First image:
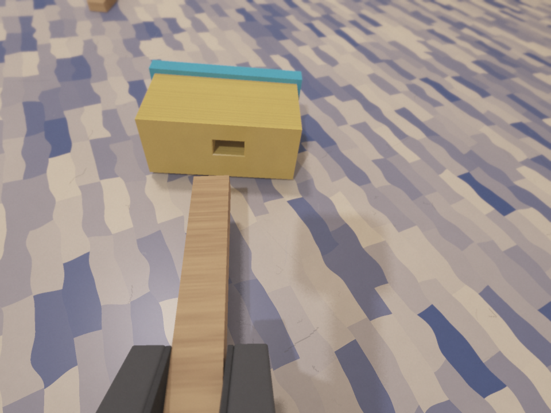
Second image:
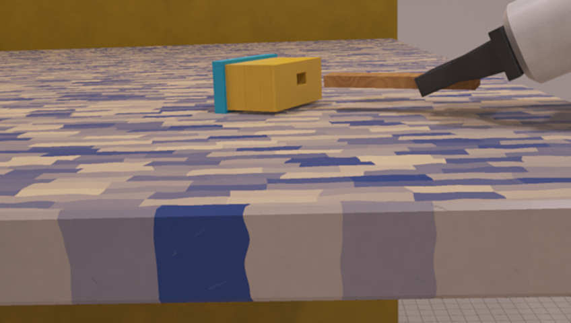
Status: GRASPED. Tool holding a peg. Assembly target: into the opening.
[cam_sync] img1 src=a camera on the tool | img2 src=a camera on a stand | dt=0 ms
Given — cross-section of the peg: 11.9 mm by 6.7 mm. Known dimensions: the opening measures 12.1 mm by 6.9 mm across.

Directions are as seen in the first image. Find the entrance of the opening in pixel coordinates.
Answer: x=228, y=148
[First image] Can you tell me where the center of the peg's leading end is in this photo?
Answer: x=212, y=181
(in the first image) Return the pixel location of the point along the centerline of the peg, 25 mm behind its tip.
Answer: x=208, y=242
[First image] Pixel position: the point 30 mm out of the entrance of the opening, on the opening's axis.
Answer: x=221, y=208
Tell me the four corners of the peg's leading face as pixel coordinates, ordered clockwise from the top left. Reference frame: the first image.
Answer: x=195, y=176, x=227, y=175, x=229, y=186, x=198, y=187
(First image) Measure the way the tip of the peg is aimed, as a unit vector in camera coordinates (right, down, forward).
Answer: [-0.07, -0.77, 0.63]
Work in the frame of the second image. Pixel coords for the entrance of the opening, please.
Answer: x=301, y=79
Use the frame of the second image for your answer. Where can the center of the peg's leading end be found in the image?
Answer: x=327, y=79
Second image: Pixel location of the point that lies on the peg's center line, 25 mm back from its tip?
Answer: x=368, y=80
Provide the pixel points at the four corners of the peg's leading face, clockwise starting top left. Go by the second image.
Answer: x=323, y=76, x=330, y=73, x=331, y=83, x=323, y=86
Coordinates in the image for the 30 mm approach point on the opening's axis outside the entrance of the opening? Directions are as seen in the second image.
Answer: x=348, y=79
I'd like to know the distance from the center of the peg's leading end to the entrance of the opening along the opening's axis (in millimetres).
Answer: 18 mm
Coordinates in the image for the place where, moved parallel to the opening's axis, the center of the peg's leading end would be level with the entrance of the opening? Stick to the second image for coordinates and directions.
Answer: x=298, y=79
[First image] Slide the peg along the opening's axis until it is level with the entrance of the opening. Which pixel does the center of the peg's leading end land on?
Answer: x=217, y=147
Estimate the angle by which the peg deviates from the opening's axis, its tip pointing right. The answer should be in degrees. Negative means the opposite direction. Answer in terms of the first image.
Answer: -2.9
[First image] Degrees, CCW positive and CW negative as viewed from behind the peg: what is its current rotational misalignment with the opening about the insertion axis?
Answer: 4.2°
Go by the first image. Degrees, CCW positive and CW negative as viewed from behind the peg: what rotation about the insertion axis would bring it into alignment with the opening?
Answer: -4.2°
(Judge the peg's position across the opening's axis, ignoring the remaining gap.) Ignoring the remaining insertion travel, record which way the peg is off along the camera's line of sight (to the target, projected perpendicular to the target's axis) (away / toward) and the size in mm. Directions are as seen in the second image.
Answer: Toward, 4 mm
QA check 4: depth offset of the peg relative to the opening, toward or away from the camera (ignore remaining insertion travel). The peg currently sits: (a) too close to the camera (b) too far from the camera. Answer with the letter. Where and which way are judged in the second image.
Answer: a
